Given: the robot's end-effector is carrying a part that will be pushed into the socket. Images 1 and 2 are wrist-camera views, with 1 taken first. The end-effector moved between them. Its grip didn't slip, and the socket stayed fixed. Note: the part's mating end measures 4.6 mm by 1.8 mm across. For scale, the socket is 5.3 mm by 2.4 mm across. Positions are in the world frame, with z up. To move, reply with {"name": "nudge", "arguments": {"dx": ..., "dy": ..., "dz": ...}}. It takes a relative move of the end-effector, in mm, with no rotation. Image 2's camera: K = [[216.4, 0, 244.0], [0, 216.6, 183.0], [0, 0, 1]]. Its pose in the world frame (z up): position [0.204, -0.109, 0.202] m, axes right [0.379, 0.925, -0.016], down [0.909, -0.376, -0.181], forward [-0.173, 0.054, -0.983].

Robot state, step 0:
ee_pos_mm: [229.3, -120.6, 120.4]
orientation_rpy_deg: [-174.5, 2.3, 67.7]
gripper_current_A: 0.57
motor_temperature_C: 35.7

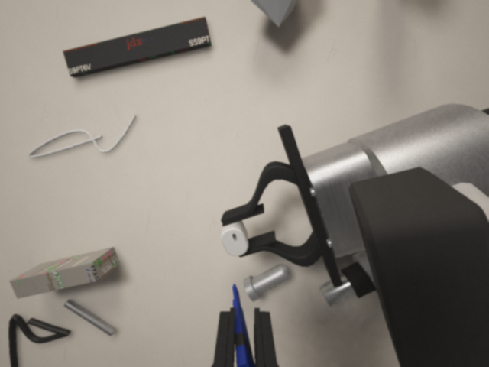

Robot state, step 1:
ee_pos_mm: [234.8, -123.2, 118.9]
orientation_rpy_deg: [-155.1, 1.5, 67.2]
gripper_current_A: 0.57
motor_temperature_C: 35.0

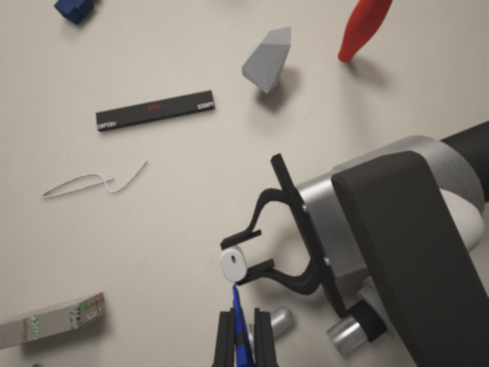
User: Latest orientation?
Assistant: [-155.1, 1.5, 67.2]
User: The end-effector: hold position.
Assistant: {"name": "nudge", "arguments": {"dx": 0.0, "dy": 0.0, "dz": 0.0}}
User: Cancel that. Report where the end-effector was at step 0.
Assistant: [229.3, -120.6, 120.4]
